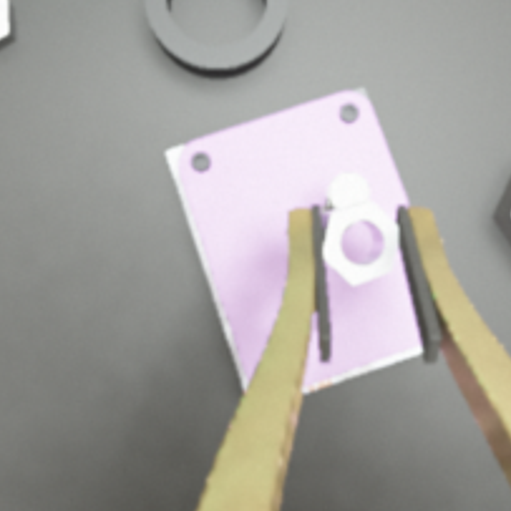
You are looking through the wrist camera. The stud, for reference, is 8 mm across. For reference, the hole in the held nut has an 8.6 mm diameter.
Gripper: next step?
Swing the held nut's back end 12° left and 11° up in the image, pivoting on its leading end. Shift the held nut 10 mm up in the image. Then push it straight on.
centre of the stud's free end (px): (349, 191)
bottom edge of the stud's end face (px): (349, 211)
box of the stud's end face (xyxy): [329, 172, 369, 211]
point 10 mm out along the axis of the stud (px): (355, 178)
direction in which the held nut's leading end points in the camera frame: [-0.21, -0.04, 0.98]
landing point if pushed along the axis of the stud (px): (347, 244)
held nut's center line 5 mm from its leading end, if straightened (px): (353, 236)
